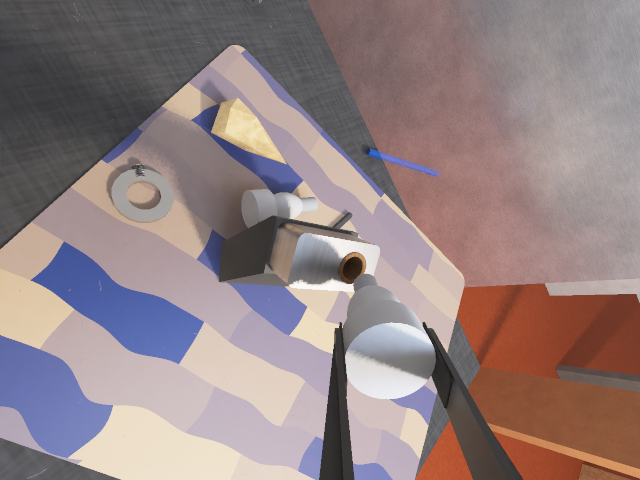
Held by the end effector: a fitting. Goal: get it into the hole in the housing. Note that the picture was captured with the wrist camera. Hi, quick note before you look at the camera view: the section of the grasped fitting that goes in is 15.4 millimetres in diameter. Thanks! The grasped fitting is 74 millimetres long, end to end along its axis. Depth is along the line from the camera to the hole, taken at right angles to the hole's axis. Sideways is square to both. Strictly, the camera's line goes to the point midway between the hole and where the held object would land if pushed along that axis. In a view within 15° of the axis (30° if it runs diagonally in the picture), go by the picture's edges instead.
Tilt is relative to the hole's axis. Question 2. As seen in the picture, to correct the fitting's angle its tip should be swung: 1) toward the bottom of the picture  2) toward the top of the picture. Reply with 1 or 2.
1

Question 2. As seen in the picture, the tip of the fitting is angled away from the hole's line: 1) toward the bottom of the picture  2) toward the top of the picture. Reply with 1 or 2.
2

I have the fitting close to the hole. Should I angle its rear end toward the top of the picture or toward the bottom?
Top

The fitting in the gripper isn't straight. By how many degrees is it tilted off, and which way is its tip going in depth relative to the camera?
25°, tip away from the camera

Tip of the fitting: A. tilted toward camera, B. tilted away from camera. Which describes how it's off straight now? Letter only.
B

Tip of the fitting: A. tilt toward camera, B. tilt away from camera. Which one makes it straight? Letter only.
A

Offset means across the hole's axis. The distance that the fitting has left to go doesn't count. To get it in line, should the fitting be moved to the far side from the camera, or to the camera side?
To the camera side, 6.6 mm.

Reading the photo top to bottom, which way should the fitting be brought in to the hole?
Toward the top
